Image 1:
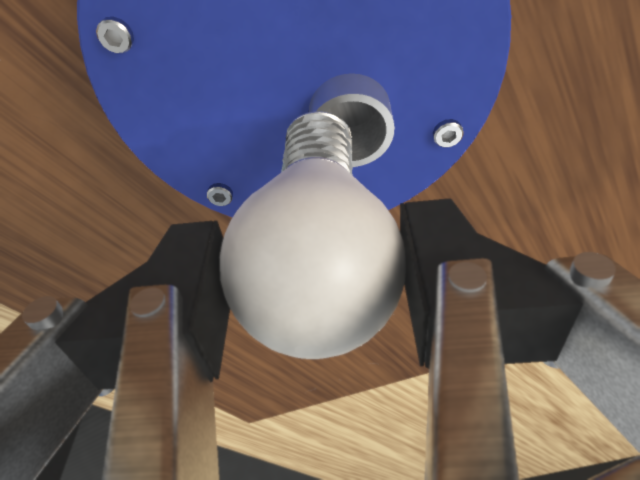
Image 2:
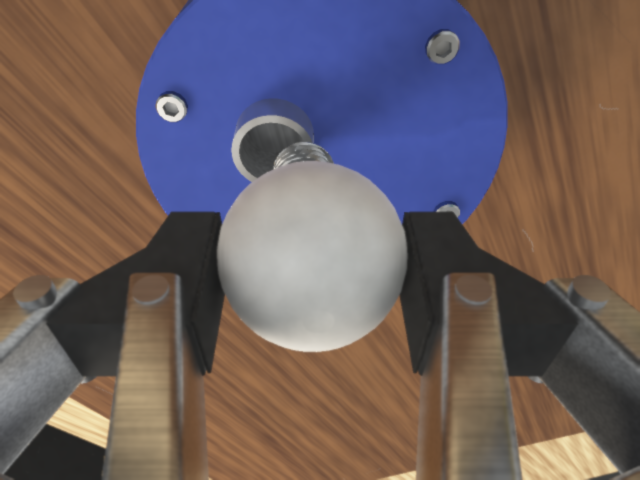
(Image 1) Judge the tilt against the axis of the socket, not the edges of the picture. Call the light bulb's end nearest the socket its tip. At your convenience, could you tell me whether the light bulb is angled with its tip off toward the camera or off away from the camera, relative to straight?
Toward

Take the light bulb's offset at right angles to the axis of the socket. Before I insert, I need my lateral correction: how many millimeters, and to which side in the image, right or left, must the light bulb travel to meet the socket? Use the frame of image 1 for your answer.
7 mm, right

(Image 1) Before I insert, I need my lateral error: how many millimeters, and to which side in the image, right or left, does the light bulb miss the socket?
7 mm, left

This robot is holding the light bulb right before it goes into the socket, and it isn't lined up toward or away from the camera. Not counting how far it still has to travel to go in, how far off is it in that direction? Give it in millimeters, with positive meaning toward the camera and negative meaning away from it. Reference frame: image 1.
+2 mm

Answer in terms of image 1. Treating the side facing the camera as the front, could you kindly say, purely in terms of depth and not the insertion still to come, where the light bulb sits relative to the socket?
In front of it

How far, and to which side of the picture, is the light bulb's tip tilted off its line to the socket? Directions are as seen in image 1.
2° to the right

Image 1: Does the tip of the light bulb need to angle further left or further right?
Further left

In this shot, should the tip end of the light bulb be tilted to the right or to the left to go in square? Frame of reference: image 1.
It should be tilted to the left.
